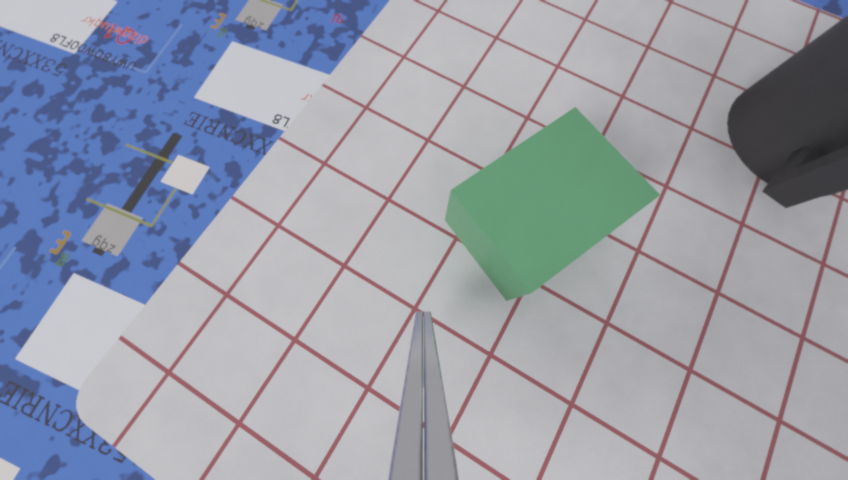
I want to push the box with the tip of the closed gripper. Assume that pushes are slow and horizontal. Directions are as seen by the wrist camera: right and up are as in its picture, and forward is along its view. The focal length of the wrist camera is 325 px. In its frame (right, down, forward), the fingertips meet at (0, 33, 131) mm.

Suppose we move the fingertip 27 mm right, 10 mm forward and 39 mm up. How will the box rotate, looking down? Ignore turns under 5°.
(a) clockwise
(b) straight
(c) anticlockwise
a

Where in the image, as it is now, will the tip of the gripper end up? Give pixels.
(485, 228)

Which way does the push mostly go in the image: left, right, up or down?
up

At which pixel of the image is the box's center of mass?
(539, 209)

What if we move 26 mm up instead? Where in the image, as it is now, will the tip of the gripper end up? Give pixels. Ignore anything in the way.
(423, 258)

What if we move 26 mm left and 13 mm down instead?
(358, 355)

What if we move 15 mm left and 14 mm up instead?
(385, 288)
